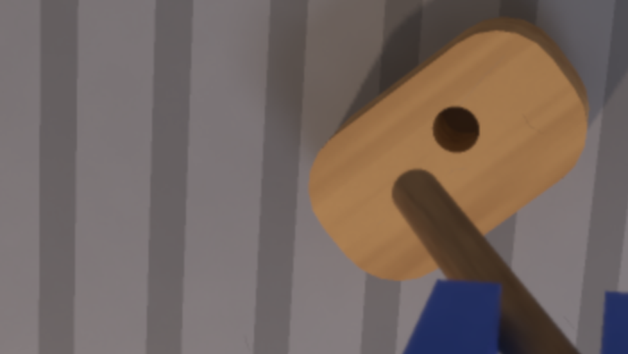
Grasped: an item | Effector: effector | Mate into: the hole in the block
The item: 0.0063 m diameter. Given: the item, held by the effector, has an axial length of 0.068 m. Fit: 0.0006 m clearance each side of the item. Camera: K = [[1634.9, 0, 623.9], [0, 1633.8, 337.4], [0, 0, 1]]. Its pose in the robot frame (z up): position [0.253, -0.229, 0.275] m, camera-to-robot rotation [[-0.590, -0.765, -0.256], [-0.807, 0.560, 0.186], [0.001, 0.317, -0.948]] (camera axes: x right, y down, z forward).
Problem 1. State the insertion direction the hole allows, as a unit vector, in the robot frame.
[0.00, 0.00, -1.00]

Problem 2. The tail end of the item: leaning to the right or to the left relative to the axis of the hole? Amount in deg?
19° right

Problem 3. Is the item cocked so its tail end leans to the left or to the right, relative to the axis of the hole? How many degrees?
19° right

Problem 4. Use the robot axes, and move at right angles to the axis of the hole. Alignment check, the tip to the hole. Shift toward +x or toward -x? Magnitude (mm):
2.1 mm -x

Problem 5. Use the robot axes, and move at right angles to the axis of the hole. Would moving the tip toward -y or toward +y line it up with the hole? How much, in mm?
1.8 mm +y

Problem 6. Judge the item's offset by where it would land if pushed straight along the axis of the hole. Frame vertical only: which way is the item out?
Toward the top

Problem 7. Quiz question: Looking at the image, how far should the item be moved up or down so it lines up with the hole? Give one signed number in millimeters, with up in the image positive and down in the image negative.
-2.8 mm

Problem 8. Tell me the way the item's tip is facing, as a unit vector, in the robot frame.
[0.25, 0.22, -0.94]

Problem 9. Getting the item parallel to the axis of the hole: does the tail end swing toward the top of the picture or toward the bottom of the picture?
up

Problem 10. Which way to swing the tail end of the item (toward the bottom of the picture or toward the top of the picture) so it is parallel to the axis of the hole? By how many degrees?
4° up

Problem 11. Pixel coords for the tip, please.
(415, 191)

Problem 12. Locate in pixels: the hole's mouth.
(456, 129)

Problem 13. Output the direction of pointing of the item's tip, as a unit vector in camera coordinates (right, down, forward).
[-0.33, -0.36, 0.87]

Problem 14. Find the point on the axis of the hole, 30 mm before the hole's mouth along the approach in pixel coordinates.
(435, 170)

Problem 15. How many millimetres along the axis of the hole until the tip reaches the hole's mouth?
Can't tell exactly when looking along the axis: about 31 to 59 mm. A side view would help.

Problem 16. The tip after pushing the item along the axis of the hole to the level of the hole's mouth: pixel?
(456, 112)

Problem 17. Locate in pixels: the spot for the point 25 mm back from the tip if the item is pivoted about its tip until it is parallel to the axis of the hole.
(388, 243)
